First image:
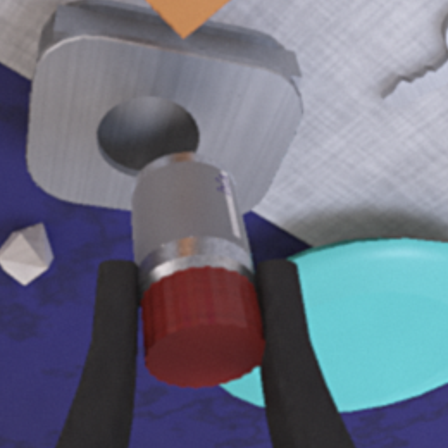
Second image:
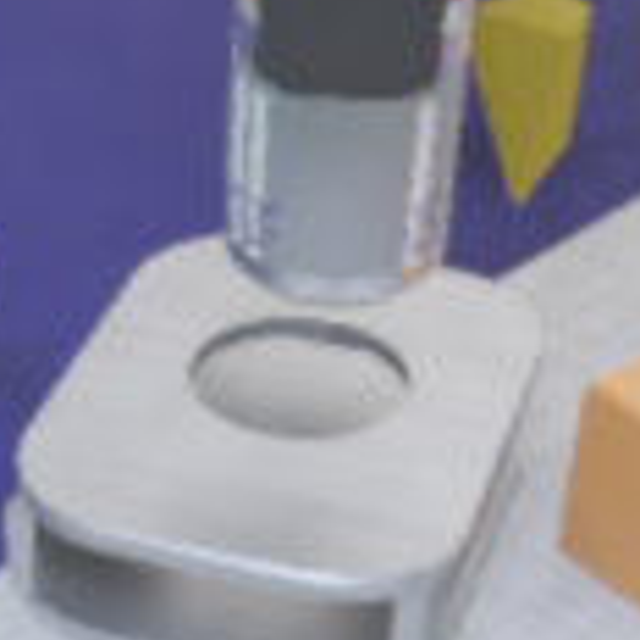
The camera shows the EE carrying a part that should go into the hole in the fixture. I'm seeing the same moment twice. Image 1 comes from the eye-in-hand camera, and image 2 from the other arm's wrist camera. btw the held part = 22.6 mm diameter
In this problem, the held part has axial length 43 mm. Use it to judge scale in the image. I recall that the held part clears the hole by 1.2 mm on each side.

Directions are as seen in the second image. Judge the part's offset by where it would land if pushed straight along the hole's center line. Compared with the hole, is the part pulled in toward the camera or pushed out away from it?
Pulled in
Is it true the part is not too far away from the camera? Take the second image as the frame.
Yes
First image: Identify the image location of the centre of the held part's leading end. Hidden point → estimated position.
x=181, y=186
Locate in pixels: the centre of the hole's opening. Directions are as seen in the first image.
x=148, y=139
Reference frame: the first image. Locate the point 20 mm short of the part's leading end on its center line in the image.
x=191, y=256
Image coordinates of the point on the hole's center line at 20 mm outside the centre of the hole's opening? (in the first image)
x=149, y=198
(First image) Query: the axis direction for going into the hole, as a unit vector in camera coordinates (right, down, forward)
[-0.04, -0.76, 0.65]
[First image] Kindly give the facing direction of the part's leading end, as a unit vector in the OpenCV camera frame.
[-0.08, -0.76, 0.65]
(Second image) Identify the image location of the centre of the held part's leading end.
x=332, y=257
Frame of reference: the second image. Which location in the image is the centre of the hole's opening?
x=298, y=375
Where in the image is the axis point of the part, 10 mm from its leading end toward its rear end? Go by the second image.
x=339, y=172
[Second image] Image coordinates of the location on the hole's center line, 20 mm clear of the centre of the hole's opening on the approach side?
x=311, y=215
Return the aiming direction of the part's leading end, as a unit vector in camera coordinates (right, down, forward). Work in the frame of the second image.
[0.03, 0.72, 0.69]
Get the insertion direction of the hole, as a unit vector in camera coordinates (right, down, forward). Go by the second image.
[0.02, 0.75, 0.66]
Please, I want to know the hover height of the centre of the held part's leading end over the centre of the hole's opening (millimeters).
19.3
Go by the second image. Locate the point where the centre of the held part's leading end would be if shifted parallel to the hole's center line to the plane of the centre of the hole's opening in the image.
x=319, y=413
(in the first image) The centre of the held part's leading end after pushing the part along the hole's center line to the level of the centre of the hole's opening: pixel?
x=178, y=130
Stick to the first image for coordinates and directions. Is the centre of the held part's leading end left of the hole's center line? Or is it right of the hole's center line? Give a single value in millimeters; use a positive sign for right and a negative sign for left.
7.3
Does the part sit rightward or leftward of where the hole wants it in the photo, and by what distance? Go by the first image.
Rightward, 7.3 mm
